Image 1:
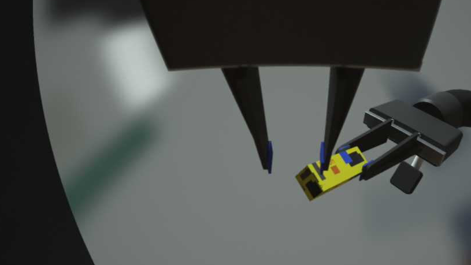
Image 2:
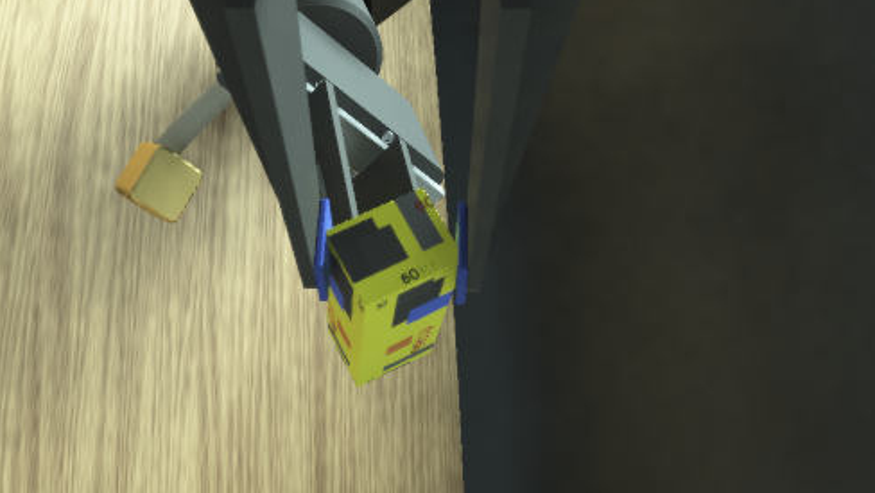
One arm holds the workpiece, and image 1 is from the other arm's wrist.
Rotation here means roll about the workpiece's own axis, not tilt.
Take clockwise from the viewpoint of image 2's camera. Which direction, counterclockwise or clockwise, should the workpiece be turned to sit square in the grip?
Clockwise
